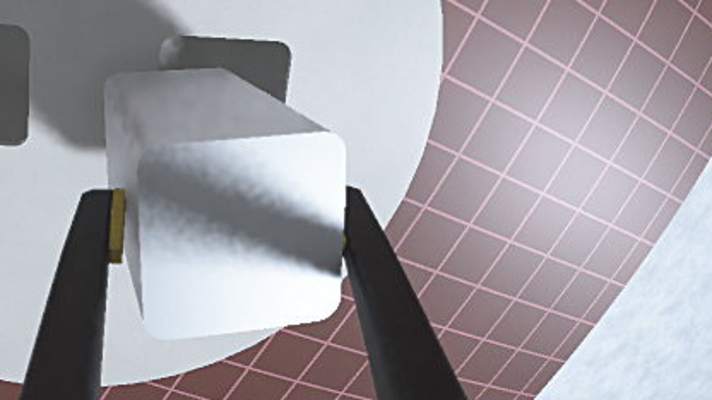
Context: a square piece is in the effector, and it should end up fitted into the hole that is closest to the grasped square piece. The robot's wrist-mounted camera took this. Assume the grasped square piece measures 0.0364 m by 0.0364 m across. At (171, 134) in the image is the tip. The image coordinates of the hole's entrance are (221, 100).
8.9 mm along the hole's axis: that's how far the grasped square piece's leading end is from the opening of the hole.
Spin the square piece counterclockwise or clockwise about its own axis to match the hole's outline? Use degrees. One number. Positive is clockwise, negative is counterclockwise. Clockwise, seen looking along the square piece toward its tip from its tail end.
5.0
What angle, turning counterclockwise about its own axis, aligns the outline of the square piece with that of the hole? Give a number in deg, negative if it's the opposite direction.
-5.0
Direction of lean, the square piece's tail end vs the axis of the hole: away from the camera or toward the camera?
toward
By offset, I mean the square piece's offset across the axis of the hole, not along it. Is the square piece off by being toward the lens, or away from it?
Away from the lens, 3.2 mm.
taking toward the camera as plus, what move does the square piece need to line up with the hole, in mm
+3.2 mm
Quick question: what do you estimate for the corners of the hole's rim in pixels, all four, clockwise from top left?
(161, 34), (293, 42), (276, 160), (152, 155)
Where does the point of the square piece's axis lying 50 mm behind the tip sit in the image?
(208, 188)
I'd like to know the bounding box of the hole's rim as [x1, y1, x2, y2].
[152, 34, 293, 160]
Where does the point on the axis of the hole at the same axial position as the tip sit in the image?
(225, 112)
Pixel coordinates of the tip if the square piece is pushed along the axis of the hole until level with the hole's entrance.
(169, 121)
